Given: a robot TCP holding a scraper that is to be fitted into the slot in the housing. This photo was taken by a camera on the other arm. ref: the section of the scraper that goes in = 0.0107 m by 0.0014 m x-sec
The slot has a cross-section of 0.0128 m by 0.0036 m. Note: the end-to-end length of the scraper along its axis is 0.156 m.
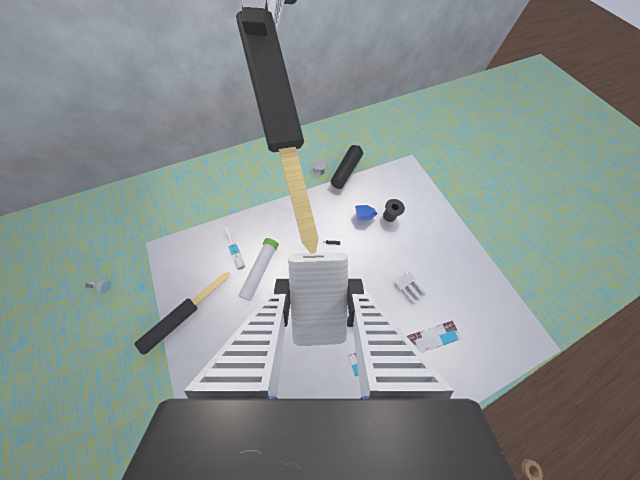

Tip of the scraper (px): (313, 253)
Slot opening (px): (313, 256)
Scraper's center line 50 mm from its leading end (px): (293, 174)
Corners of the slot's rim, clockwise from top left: (302, 256), (323, 255), (324, 257), (302, 258)
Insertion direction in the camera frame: [0.02, 0.96, 0.27]
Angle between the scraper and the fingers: 16°
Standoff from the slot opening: 1.6 mm
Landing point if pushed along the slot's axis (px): (313, 255)
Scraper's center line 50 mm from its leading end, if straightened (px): (311, 168)

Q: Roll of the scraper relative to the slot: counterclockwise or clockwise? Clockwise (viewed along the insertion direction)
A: Counterclockwise

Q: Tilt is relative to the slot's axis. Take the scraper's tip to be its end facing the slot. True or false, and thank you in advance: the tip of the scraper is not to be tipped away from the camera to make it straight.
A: False

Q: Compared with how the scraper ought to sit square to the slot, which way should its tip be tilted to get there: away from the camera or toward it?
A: Away from the camera

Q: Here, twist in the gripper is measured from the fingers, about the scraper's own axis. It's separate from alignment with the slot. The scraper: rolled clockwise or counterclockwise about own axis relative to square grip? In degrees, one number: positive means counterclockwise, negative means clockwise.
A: 11
